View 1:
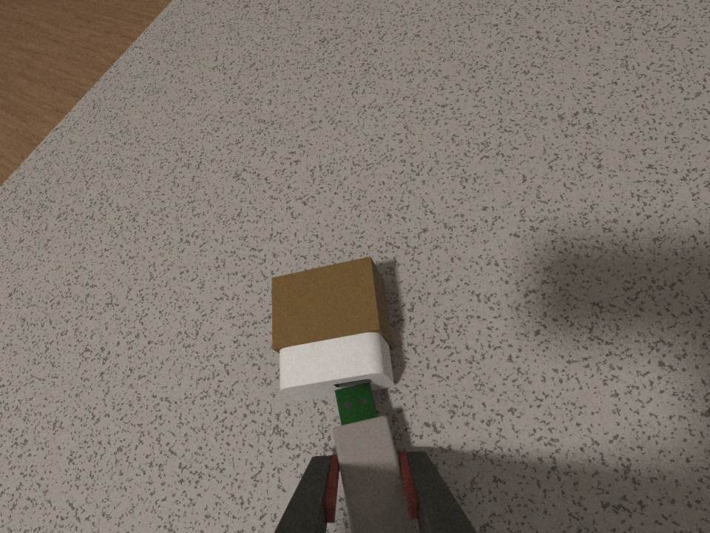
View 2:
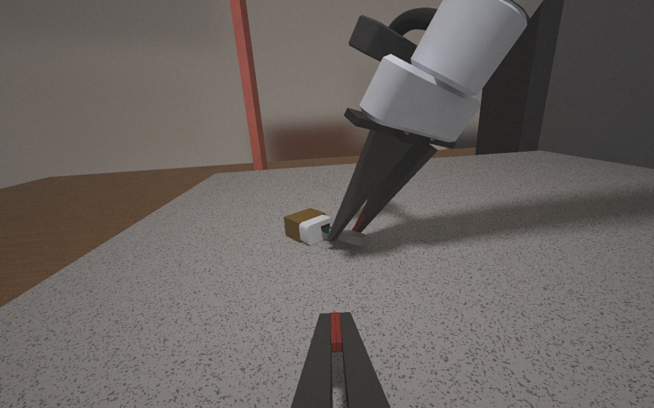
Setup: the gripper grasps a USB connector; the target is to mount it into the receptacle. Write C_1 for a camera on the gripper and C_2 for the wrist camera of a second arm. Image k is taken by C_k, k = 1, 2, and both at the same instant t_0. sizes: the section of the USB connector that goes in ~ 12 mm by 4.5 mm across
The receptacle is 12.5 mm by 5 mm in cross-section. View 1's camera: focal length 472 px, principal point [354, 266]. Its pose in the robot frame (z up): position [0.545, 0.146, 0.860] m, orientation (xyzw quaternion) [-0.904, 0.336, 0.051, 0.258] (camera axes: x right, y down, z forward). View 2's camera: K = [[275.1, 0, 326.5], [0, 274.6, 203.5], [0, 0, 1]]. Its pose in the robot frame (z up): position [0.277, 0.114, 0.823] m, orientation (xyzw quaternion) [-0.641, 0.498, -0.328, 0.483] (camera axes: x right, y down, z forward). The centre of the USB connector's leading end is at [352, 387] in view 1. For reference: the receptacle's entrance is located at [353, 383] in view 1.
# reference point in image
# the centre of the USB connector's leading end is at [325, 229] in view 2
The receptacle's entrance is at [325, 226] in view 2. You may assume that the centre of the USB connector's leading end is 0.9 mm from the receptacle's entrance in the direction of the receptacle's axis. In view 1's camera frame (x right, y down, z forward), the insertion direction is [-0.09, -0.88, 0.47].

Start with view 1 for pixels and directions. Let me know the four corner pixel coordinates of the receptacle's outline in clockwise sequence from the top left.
[333, 384], [369, 378], [373, 382], [337, 387]
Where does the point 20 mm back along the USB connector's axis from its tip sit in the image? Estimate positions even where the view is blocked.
[365, 449]
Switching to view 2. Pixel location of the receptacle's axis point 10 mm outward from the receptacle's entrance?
[331, 229]
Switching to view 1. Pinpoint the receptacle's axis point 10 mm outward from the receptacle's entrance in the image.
[356, 414]
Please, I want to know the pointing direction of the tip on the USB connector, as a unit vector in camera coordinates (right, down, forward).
[-0.21, -0.84, 0.49]
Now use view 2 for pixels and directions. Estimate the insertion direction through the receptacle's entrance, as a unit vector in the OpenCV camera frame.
[-0.66, -0.20, 0.72]
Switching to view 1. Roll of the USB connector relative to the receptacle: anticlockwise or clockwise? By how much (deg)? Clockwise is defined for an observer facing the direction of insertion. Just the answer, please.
Clockwise, 14°
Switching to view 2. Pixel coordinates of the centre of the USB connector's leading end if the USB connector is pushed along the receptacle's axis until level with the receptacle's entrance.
[324, 228]
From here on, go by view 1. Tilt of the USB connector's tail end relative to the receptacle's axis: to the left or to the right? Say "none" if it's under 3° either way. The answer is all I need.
Right
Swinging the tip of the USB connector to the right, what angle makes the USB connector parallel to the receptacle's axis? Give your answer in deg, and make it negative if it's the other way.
+7
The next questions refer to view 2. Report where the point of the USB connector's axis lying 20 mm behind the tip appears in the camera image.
[340, 233]
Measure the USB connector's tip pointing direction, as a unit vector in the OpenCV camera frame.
[-0.75, -0.16, 0.64]
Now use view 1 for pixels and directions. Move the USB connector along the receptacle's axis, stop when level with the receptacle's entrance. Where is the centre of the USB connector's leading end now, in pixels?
[352, 385]
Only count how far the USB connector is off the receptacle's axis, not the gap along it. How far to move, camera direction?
2 mm toward the camera.
